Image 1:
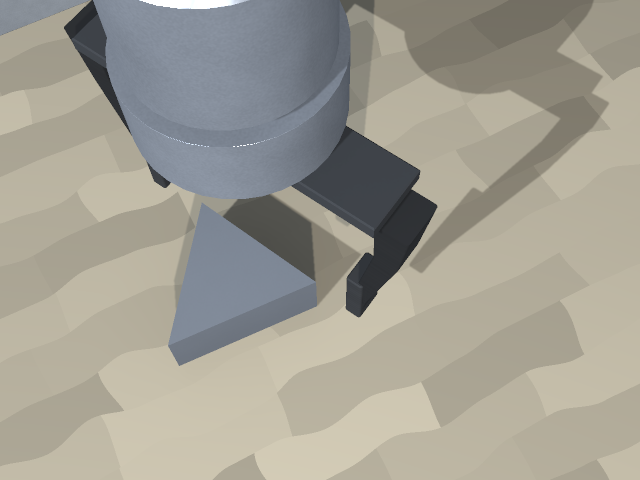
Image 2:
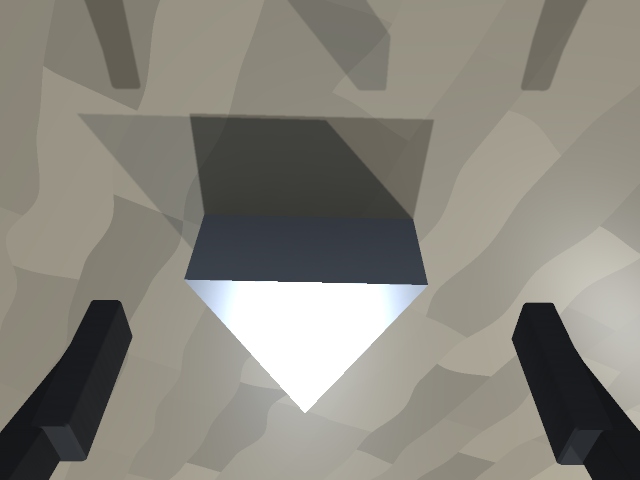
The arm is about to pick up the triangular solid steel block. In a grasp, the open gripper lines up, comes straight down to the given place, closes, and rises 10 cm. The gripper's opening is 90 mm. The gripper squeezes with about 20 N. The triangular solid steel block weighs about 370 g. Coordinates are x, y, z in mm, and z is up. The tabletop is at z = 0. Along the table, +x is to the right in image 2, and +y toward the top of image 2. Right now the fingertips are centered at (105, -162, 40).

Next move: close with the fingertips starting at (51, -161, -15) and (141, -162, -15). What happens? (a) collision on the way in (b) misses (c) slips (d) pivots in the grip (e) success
a
